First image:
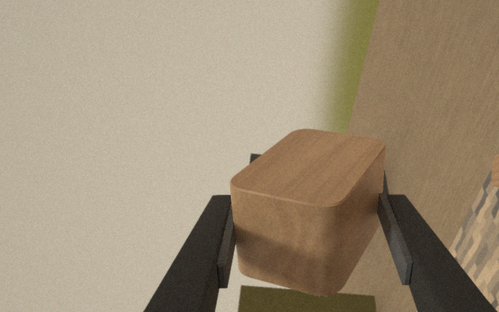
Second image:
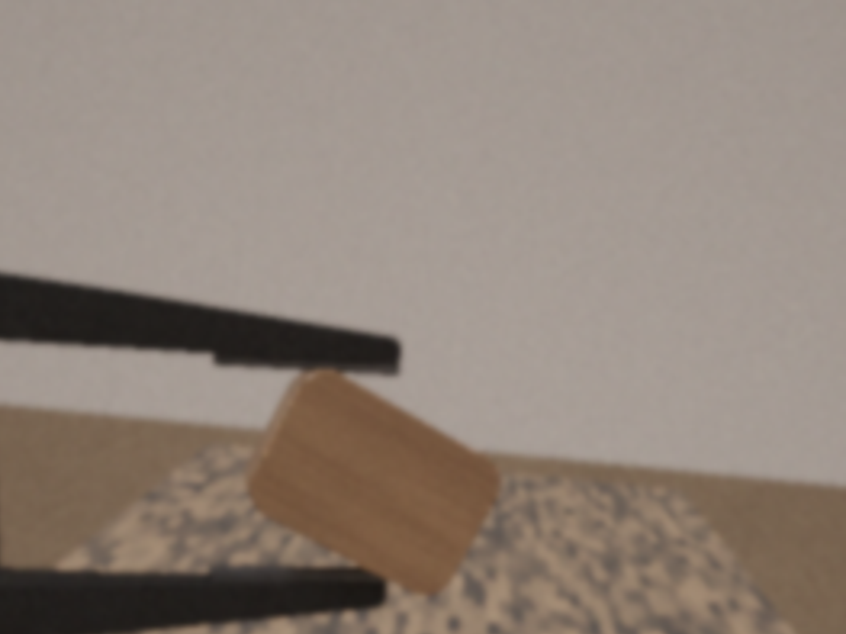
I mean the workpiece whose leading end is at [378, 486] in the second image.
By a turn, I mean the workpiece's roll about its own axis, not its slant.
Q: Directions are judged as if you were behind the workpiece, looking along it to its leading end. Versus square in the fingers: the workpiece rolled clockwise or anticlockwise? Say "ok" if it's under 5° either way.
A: Anticlockwise
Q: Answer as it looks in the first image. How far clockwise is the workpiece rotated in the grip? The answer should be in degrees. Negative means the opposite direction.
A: 26
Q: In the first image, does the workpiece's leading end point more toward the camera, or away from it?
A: Toward
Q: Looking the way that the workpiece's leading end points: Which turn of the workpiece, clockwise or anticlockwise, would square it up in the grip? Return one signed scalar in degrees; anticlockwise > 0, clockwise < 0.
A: -26
